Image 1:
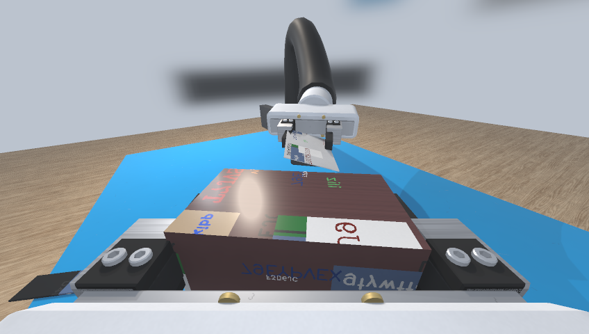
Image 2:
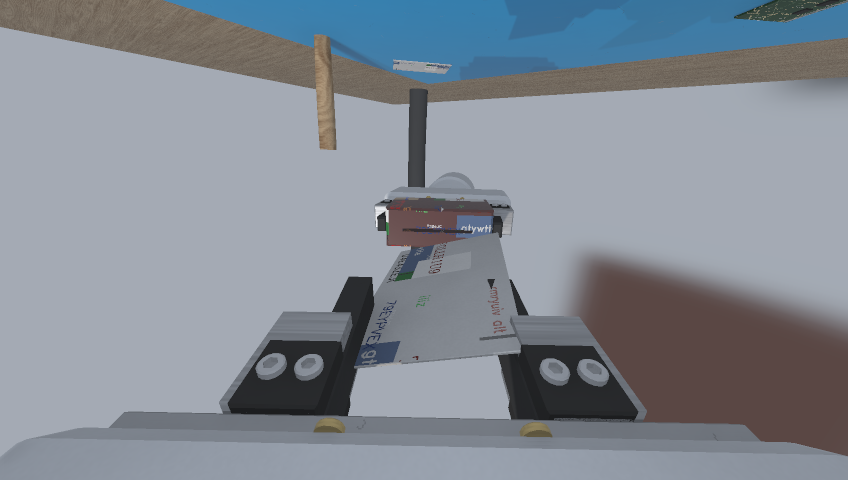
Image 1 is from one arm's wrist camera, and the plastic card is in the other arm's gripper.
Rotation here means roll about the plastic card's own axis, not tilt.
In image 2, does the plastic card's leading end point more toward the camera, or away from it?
Away
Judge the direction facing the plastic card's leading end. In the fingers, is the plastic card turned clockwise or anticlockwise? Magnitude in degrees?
Clockwise, 16 deg
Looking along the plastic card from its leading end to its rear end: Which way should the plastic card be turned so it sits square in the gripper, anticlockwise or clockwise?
Anticlockwise
